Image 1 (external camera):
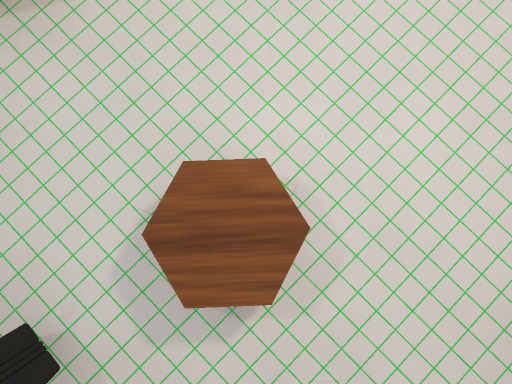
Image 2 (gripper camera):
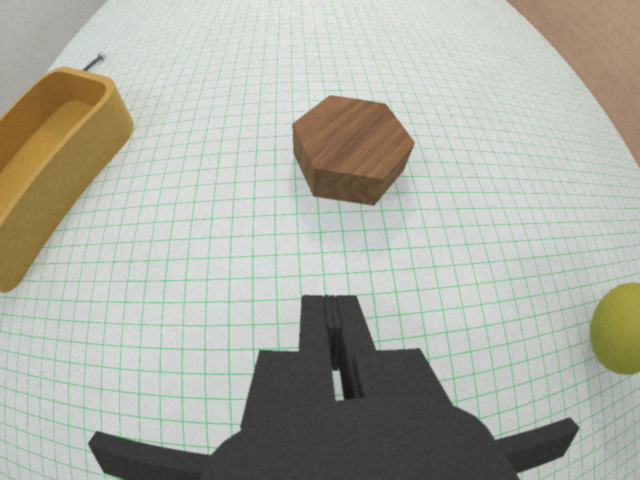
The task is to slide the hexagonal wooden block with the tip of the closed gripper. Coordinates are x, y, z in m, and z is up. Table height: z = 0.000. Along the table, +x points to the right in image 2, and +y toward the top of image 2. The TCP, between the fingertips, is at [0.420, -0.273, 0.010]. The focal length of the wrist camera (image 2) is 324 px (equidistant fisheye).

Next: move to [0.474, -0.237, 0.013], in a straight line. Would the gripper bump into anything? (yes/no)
no

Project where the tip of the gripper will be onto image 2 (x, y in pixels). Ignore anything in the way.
[429, 244]

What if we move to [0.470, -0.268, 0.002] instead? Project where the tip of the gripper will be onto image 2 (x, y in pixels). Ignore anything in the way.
[424, 308]
